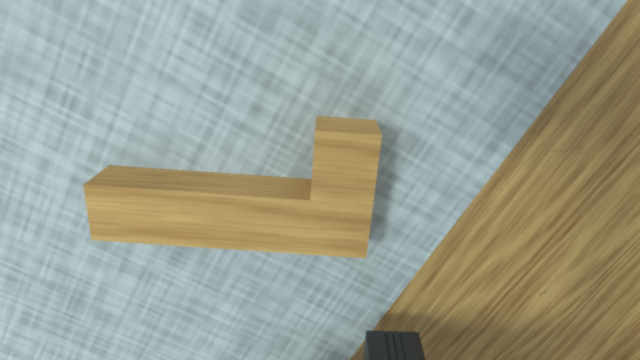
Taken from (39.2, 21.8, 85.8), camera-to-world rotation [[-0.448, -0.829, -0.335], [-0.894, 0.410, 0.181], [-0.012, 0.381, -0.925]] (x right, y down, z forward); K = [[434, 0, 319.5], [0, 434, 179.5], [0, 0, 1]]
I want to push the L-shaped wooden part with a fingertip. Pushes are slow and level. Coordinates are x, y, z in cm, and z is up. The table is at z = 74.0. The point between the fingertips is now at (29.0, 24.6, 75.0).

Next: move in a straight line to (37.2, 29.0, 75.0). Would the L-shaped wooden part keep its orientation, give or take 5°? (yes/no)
no
